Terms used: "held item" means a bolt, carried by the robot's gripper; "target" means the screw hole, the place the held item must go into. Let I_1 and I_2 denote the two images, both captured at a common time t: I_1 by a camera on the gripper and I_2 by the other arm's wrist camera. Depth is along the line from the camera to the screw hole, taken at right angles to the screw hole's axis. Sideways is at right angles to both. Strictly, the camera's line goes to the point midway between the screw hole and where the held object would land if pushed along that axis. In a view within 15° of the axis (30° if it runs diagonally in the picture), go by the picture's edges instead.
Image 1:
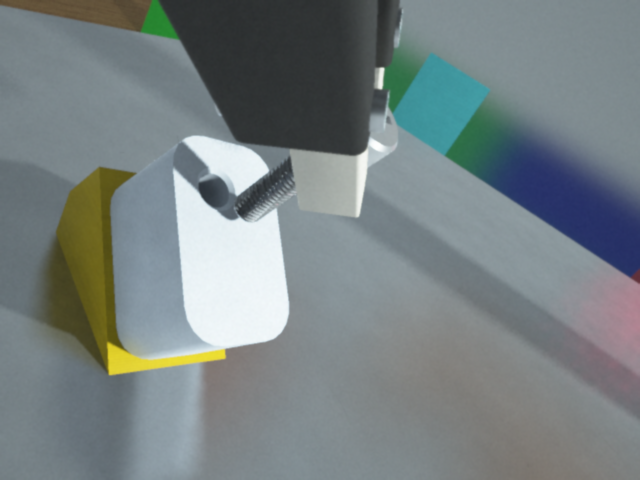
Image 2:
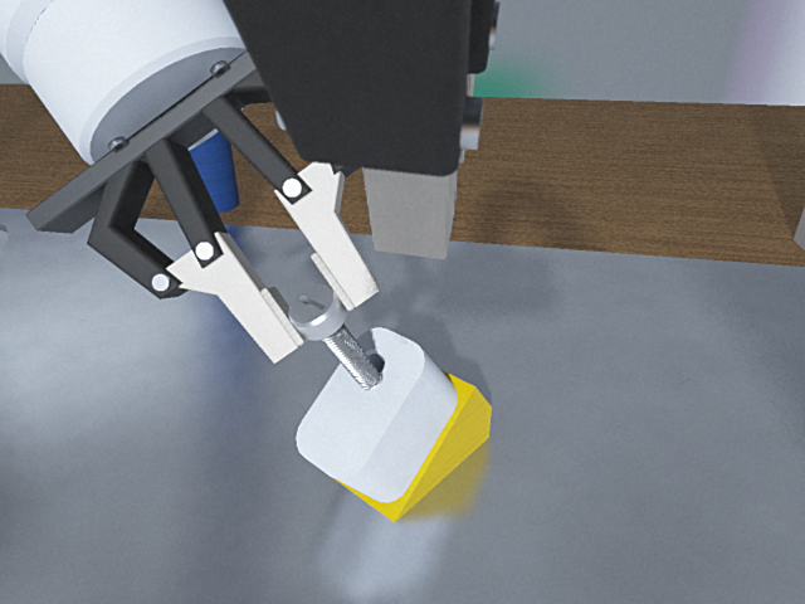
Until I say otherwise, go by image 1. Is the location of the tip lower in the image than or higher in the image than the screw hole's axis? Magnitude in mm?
lower, 7.6 mm

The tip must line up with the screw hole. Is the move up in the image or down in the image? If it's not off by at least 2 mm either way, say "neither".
up

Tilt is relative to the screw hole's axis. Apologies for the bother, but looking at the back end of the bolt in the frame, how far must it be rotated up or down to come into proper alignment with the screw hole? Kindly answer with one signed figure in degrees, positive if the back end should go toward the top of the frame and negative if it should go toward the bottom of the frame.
-8°

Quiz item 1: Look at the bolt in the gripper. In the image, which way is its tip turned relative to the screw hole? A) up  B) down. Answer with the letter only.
B

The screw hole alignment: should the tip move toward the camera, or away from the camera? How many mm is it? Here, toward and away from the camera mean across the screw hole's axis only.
toward, 2.4 mm

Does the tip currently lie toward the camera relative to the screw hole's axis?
no
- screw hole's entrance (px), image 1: (216, 188)
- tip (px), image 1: (246, 209)
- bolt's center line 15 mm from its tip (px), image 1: (284, 181)
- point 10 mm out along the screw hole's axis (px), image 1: (241, 174)
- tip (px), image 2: (370, 380)
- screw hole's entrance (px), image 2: (371, 363)
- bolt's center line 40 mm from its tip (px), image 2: (314, 307)
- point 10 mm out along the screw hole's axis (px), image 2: (358, 351)
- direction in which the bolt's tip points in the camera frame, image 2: [0.35, 0.60, 0.71]
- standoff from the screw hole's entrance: 3.4 mm
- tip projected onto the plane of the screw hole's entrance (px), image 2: (374, 384)
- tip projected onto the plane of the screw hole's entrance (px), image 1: (238, 213)
